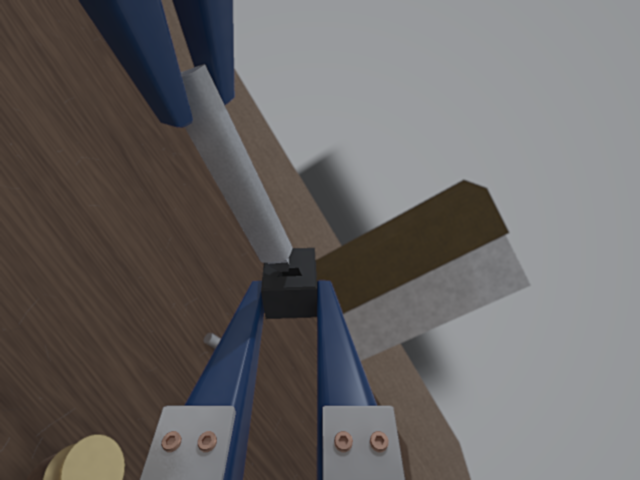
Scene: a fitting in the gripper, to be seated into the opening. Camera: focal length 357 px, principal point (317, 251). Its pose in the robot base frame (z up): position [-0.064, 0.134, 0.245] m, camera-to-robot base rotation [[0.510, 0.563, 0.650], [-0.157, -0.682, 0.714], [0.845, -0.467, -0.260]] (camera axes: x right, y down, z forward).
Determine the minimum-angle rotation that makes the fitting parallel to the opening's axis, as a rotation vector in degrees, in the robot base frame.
[4, 17, 6]
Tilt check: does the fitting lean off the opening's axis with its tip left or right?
Right
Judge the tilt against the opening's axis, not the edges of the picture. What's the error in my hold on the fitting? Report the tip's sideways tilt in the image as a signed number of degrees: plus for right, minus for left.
18°
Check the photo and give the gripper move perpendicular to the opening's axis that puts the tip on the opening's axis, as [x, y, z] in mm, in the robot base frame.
[0.9, -0.5, 1.4]
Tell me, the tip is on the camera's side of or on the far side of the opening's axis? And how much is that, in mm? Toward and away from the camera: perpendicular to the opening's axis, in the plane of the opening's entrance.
Far side, 0.5 mm
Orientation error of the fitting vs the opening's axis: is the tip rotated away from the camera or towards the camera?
Towards
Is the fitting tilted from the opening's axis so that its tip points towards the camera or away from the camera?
Towards
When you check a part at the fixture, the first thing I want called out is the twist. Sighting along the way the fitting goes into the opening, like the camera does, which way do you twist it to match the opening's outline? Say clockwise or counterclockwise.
counterclockwise
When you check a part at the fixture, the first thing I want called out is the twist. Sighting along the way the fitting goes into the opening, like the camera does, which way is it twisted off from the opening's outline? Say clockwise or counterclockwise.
clockwise
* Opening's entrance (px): (290, 272)
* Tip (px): (284, 270)
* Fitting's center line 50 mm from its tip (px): (211, 129)
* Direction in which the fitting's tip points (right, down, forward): [0.31, 0.74, 0.60]
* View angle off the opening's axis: 43 degrees
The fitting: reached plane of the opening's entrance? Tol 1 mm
Yes
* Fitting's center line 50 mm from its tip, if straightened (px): (271, 125)
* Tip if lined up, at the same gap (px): (289, 270)
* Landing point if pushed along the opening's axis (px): (284, 271)
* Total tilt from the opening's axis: 19 degrees
